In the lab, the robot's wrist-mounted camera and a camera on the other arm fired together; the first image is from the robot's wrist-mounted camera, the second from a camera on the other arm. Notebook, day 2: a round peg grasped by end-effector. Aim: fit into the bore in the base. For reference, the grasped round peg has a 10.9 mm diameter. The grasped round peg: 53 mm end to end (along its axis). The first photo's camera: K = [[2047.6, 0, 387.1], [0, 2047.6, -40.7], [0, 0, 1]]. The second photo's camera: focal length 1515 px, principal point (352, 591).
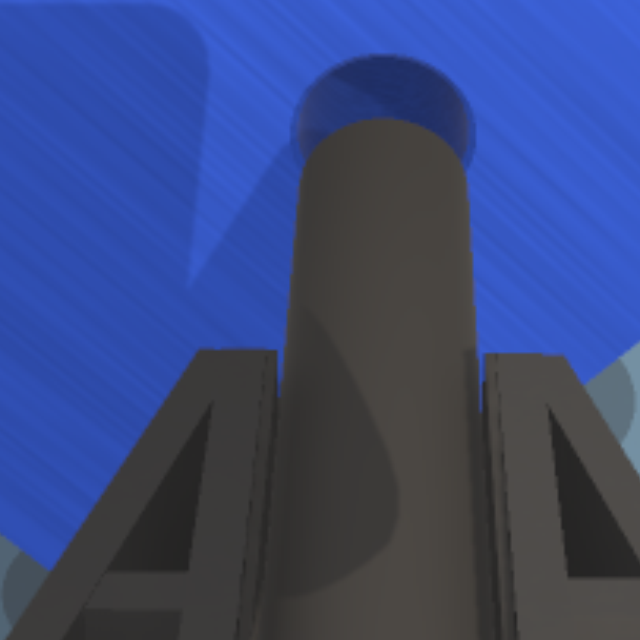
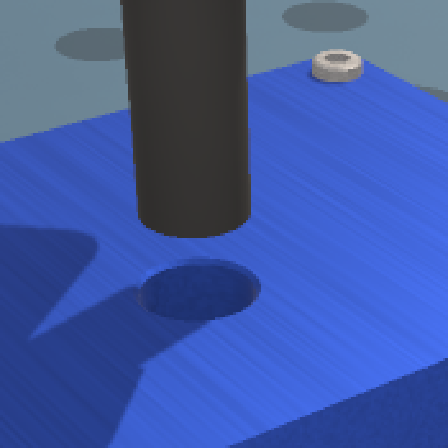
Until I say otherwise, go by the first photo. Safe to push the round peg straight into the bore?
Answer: Yes. It's lined up and straight, so guide it straight in.
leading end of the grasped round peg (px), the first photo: (383, 193)
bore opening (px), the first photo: (383, 136)
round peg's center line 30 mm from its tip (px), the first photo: (378, 494)
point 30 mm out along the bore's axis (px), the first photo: (379, 403)
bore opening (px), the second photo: (197, 288)
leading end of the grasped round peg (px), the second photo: (194, 211)
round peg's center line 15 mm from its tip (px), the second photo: (186, 58)
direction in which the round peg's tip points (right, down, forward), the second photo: [-0.02, 0.76, 0.65]
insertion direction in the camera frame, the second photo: [-0.02, 0.76, 0.65]
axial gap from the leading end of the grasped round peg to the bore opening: 8.1 mm
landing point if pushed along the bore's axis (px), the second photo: (198, 286)
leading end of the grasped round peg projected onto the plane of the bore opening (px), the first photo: (384, 132)
